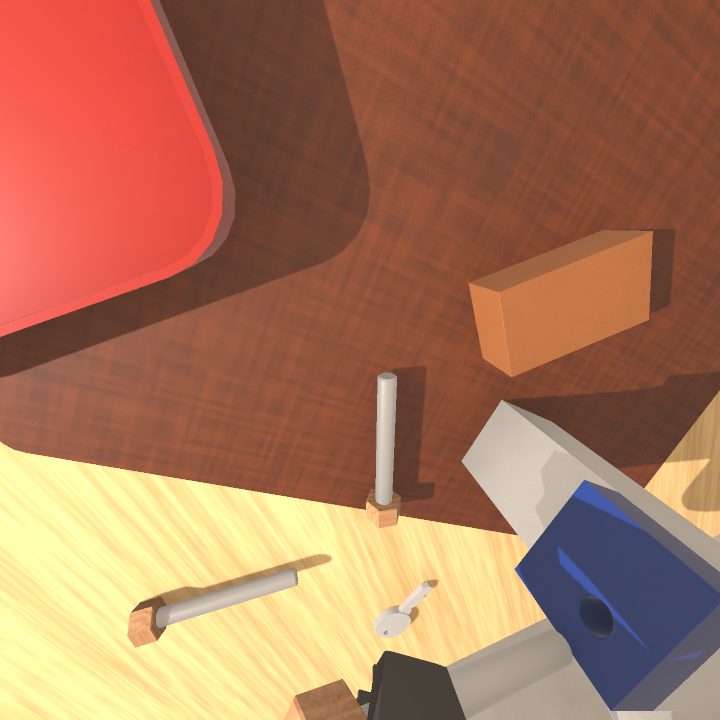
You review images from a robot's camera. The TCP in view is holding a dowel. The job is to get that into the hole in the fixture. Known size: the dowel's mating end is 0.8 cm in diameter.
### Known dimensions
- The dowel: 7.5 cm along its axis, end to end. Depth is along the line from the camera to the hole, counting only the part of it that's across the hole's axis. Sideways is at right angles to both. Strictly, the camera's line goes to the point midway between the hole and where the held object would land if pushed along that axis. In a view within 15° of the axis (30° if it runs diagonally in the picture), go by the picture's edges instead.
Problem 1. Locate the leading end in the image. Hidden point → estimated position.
(558, 647)

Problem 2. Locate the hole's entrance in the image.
(593, 615)

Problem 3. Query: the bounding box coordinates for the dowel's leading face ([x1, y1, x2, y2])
[546, 631, 571, 663]

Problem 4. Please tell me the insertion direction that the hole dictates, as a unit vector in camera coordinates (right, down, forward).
[0.87, 0.36, 0.35]

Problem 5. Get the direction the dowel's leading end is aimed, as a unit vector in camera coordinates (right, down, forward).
[0.86, 0.15, 0.49]

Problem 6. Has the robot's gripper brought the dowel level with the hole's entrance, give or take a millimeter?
yes

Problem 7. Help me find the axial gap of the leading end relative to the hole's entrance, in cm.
0.10 cm

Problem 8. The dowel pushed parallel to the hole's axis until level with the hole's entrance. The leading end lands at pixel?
(560, 647)

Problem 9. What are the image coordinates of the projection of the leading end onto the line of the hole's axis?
(591, 615)

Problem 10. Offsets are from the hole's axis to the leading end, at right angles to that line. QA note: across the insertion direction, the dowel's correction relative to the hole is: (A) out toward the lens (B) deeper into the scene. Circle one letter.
A

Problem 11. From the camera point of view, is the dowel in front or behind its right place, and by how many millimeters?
Behind, 11.4 mm

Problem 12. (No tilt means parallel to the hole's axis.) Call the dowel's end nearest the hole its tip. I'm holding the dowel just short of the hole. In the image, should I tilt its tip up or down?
Down

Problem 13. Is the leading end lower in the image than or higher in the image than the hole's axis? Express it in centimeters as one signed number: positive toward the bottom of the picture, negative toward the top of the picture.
0.77

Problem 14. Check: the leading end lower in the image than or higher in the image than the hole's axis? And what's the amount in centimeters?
lower, 0.77 cm

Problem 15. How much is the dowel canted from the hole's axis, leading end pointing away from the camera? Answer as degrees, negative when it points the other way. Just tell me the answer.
1
